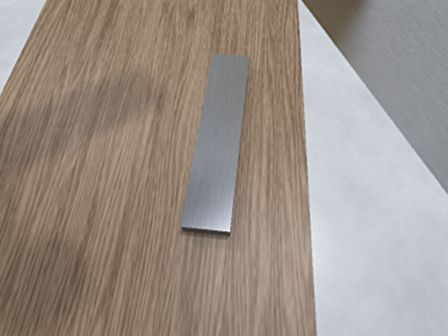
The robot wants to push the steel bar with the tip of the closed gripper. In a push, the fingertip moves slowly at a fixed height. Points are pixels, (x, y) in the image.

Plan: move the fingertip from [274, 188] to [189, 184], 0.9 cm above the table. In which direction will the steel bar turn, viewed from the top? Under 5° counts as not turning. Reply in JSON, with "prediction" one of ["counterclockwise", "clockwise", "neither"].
{"prediction": "clockwise"}
